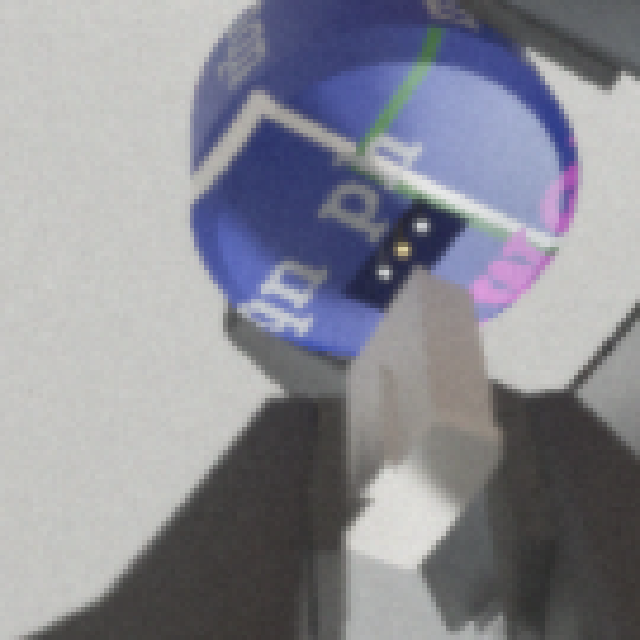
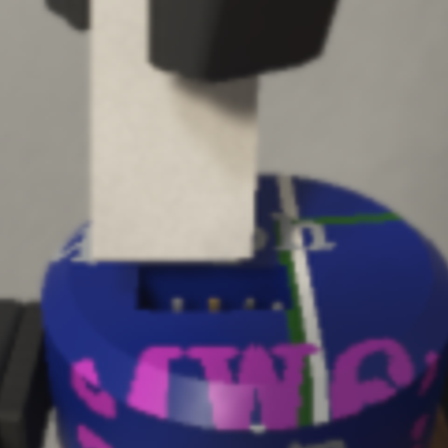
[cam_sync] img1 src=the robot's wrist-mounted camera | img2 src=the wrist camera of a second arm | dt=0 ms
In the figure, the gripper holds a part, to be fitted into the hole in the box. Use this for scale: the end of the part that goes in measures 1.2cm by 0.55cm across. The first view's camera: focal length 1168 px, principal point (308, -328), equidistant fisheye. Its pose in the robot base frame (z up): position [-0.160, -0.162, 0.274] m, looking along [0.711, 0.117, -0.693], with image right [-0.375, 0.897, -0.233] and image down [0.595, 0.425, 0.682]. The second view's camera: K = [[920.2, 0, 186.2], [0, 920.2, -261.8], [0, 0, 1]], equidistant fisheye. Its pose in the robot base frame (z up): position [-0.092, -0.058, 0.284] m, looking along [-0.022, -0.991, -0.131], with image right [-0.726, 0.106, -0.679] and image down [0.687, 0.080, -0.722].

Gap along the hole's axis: 5.7 mm
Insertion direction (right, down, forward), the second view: [0.00, 1.00, 0.08]
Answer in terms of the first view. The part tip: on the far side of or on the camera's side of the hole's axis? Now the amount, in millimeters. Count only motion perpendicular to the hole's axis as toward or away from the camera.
Far side, 3.7 mm
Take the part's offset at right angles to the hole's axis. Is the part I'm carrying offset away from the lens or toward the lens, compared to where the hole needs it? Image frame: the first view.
It's offset away from the lens.
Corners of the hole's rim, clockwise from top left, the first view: (417, 194), (471, 220), (394, 317), (339, 294)
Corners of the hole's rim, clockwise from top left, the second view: (139, 266), (287, 265), (293, 308), (135, 310)
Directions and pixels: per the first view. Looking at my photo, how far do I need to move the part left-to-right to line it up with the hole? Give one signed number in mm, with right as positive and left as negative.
+1.3 mm
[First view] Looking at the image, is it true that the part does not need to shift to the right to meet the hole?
No
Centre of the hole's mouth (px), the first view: (405, 258)
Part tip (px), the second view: (170, 247)
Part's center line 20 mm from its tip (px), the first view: (421, 464)
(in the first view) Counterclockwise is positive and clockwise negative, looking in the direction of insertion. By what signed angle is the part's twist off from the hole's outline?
+4°
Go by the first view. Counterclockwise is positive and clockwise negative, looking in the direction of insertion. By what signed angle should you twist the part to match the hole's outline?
-4°
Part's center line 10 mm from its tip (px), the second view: (171, 131)
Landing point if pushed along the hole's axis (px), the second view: (170, 301)
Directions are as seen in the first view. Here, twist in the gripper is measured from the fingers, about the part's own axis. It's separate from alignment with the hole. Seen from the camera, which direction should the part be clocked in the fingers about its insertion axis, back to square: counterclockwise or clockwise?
counterclockwise
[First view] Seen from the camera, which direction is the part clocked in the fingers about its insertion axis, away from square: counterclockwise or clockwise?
clockwise
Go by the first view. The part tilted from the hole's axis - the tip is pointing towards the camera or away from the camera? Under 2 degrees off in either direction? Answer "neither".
Away
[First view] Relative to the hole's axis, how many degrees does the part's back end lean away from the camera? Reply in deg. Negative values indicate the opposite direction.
-7
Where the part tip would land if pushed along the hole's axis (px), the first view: (400, 292)
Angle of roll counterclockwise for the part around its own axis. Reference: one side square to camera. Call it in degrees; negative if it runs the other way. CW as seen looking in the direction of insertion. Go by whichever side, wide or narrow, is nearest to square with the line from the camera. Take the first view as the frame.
-33
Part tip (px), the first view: (410, 328)
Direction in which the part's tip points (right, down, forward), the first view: [0.04, 0.01, 1.00]
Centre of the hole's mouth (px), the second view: (213, 288)
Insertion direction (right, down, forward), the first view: [-0.08, -0.10, 0.99]
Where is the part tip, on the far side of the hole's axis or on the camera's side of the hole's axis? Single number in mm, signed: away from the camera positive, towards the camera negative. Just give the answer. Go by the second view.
-1.8
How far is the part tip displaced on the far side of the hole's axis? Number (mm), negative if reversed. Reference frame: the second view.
-1.8
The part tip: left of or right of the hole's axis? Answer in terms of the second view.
Left
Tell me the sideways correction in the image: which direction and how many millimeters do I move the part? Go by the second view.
Right, 3.5 mm
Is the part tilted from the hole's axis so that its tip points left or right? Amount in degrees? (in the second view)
Left, 1 degree
